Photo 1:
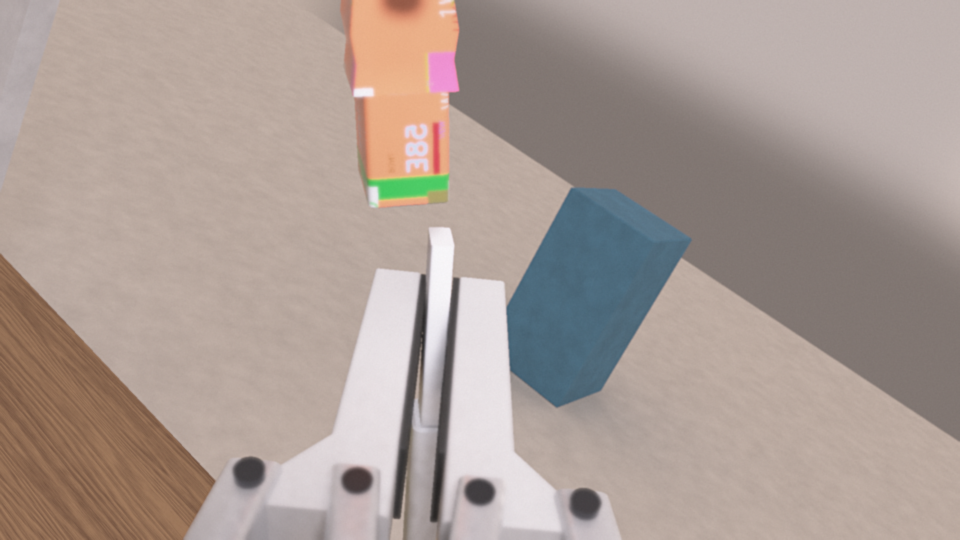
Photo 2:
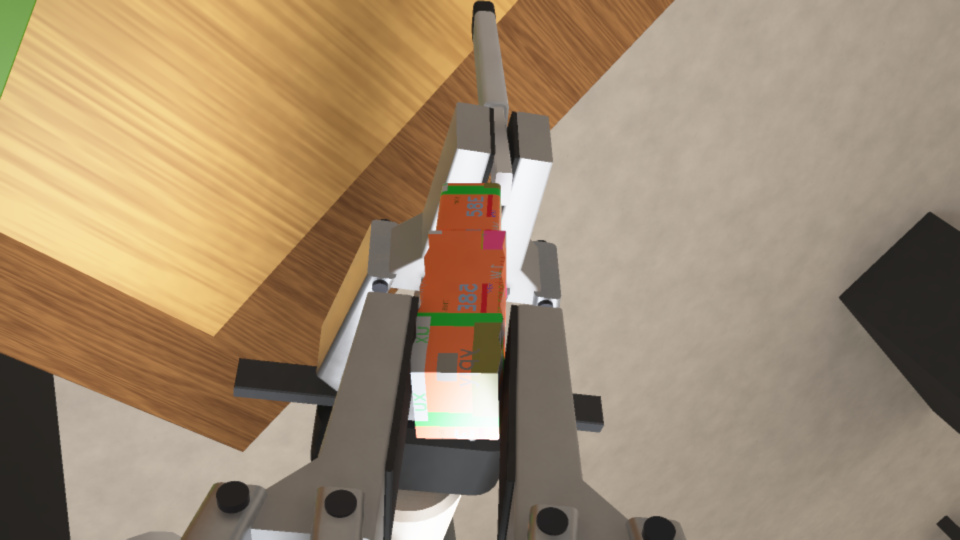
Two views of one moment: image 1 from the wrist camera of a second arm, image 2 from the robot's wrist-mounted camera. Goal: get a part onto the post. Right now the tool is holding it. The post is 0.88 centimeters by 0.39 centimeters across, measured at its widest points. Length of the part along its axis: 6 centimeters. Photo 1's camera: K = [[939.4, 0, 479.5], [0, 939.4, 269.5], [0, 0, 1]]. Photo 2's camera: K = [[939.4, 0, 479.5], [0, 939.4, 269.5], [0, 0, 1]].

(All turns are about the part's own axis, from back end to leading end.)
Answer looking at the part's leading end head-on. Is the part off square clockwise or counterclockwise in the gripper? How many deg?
5.7° clockwise
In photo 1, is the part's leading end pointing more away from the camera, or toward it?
Away
